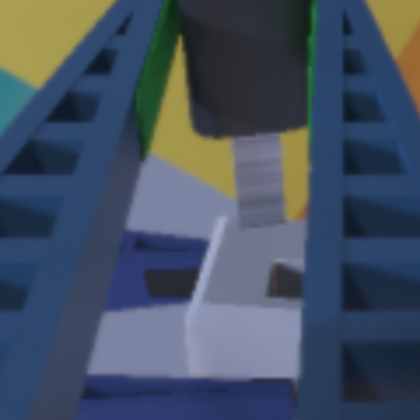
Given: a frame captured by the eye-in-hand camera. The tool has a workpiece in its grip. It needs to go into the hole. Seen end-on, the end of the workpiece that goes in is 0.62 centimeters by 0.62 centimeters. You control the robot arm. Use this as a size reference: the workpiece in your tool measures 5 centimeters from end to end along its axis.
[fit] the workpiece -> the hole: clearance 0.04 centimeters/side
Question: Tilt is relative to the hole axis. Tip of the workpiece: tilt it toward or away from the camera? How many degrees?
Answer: Away, 3°
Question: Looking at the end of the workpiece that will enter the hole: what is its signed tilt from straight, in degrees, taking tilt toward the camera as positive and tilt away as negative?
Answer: 3°
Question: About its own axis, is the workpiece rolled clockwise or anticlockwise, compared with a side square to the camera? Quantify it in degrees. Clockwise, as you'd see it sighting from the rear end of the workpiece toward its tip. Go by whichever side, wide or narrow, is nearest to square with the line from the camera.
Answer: Anticlockwise, 3 degrees
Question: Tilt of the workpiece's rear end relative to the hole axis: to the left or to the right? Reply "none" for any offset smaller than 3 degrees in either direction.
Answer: none
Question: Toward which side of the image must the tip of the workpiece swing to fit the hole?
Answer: Left
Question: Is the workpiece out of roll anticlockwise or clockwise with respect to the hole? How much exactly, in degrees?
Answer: Anticlockwise, 15 degrees
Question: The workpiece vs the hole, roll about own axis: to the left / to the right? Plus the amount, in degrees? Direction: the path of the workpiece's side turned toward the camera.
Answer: Right, 15 degrees
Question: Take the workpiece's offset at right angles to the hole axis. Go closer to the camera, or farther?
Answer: Closer.
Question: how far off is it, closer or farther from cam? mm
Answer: farther, 5.2 mm
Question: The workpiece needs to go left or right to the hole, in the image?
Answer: Right
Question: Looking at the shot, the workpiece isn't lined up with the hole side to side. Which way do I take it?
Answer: Right
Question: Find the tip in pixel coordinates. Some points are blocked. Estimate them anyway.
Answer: x=261, y=213
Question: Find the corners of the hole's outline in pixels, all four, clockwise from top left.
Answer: x=274, y=260, x=325, y=263, x=319, y=299, x=266, y=295
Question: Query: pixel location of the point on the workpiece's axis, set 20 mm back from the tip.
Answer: x=251, y=84
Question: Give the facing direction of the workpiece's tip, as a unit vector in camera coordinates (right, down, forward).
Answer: [0.03, 0.91, 0.41]
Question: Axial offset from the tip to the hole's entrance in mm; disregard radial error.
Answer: 7.2 mm
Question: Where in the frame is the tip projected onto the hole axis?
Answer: x=295, y=236
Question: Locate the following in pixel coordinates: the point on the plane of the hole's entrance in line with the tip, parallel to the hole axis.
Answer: x=262, y=255
